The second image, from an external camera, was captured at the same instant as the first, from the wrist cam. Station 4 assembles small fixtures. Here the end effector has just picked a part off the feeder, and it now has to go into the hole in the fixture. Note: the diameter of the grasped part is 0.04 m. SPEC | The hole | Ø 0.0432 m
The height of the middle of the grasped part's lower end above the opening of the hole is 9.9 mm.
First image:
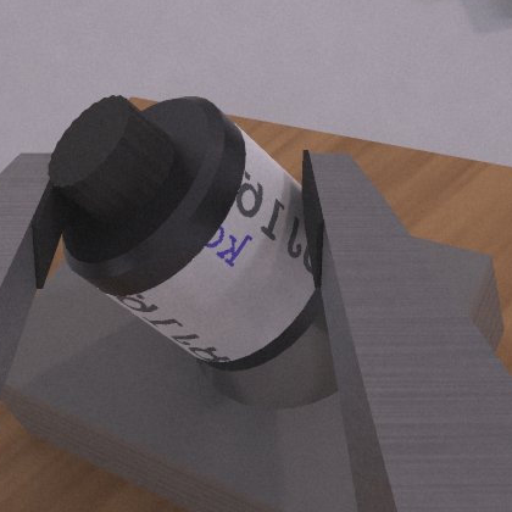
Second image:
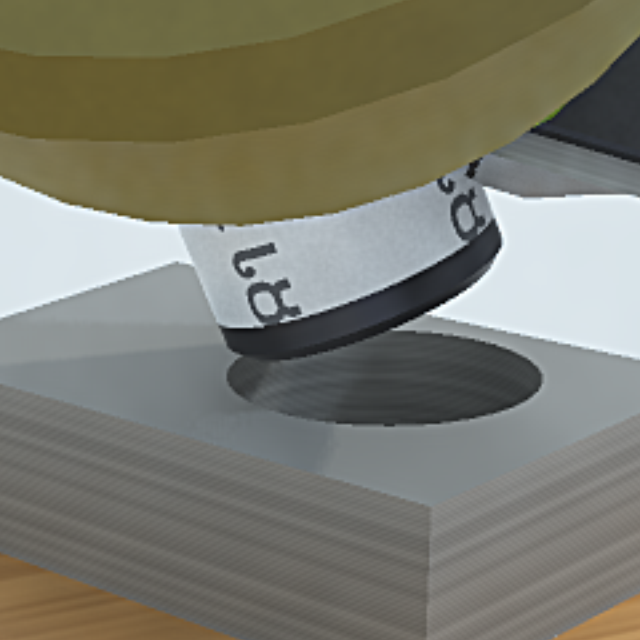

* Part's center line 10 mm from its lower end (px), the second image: (341, 240)
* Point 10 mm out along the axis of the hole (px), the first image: (276, 287)
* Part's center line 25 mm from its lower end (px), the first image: (188, 221)
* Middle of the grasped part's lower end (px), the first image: (265, 283)
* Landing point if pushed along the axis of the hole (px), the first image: (276, 311)
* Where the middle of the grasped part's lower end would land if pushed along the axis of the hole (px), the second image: (365, 371)
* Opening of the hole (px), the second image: (381, 375)
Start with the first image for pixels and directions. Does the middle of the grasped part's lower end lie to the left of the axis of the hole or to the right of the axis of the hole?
Left
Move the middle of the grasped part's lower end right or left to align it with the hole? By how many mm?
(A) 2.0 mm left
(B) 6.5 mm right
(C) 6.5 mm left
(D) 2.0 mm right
D
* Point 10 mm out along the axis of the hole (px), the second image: (383, 307)
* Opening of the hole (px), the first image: (288, 315)
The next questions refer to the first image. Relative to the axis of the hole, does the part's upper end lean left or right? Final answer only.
Left
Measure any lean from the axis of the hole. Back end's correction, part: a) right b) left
a
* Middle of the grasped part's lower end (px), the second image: (367, 304)
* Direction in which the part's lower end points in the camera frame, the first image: [0.61, 0.61, 0.51]
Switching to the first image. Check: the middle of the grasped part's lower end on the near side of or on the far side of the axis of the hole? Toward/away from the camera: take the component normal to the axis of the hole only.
Far side
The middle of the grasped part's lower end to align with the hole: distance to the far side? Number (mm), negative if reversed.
-2.1
